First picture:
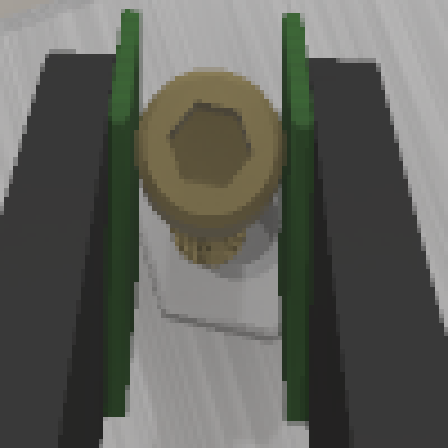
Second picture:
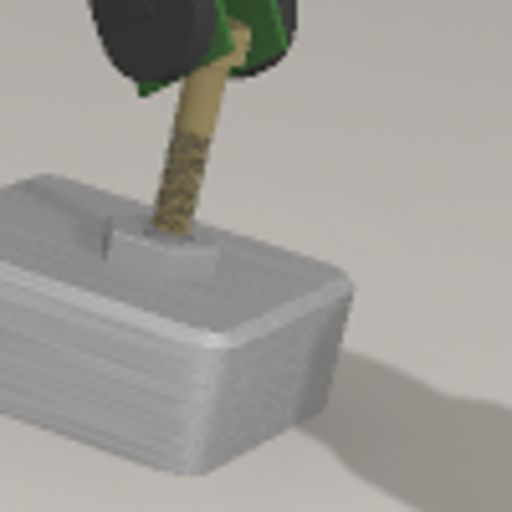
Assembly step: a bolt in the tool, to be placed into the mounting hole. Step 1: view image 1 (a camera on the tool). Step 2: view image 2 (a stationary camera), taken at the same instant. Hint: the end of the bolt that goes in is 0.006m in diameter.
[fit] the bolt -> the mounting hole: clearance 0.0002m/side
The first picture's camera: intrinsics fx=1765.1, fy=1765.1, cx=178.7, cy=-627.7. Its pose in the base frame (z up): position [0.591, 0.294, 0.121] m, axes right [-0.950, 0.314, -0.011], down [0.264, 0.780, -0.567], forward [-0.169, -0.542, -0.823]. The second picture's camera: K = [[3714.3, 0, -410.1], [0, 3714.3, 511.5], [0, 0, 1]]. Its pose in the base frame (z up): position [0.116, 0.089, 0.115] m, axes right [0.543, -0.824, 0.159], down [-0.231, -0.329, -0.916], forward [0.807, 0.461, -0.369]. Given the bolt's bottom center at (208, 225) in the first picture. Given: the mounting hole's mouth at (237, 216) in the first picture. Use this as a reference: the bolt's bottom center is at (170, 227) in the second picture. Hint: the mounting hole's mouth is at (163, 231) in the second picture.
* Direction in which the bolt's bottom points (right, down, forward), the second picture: [-0.16, 0.92, 0.37]

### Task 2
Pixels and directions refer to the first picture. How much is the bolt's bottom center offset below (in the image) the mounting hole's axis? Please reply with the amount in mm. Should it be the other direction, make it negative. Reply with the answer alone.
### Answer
0.6

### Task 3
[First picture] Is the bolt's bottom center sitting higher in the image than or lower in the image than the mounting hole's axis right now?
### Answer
Lower
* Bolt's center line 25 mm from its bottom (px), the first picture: (210, 159)
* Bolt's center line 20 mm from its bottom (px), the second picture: (202, 89)
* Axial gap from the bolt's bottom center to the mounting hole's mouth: 0.1 mm
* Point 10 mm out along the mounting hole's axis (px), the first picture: (239, 192)

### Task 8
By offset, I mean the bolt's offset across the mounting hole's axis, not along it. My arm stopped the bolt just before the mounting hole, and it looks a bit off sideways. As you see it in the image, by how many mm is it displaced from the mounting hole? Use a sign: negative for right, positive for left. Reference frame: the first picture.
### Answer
+2.2 mm

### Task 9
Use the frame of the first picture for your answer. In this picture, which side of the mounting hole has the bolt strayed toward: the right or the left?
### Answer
It has strayed toward the left.
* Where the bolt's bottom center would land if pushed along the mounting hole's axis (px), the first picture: (208, 225)
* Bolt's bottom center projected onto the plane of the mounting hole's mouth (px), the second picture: (170, 228)
